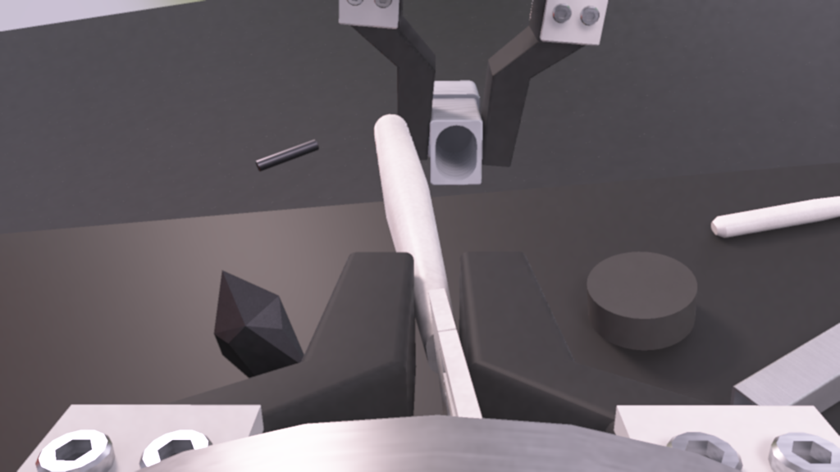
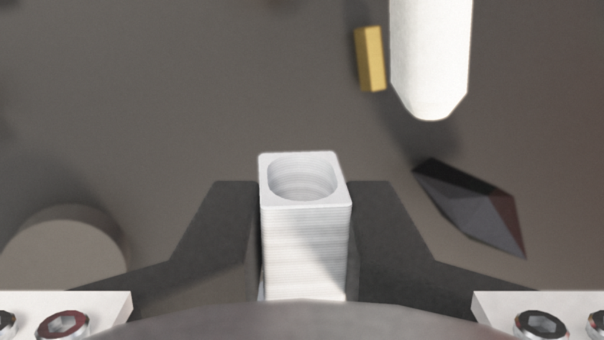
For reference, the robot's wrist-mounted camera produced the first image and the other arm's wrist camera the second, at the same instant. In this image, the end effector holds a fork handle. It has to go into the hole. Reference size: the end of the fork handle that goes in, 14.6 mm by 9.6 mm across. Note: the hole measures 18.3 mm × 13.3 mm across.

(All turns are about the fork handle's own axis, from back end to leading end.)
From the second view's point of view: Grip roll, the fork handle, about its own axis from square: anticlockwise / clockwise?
anticlockwise

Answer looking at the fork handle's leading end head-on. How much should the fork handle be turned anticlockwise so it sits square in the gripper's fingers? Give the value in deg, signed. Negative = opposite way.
6
